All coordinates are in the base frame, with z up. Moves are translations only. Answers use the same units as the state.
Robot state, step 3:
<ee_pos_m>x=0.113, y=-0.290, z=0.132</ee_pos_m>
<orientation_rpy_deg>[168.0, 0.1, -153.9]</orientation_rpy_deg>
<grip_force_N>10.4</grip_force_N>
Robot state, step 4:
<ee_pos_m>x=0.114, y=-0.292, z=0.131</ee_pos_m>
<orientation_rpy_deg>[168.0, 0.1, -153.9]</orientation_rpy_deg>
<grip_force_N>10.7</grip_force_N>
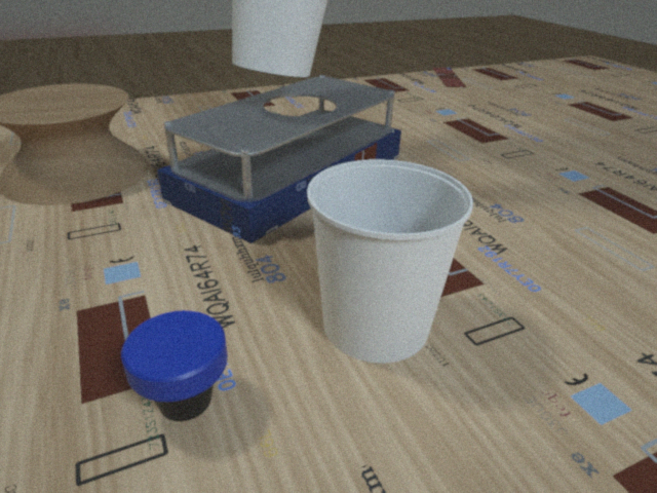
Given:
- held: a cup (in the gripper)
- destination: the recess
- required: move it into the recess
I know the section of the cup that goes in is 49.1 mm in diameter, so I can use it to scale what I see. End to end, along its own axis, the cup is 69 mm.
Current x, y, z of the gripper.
x=0.114, y=-0.292, z=0.131
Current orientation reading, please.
[168.0, 0.1, -153.9]
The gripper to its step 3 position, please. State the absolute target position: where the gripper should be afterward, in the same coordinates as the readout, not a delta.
x=0.113, y=-0.290, z=0.132
